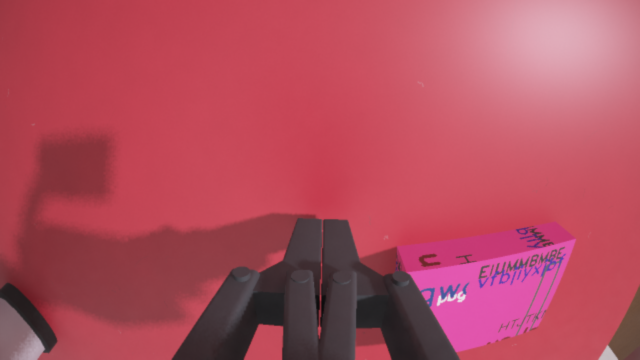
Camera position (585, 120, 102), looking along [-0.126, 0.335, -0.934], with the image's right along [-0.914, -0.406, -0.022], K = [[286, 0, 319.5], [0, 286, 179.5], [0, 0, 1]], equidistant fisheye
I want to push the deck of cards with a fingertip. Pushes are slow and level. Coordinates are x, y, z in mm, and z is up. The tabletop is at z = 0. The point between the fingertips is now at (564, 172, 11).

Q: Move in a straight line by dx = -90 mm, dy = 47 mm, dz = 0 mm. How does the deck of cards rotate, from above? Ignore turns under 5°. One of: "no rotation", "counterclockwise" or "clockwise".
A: counterclockwise
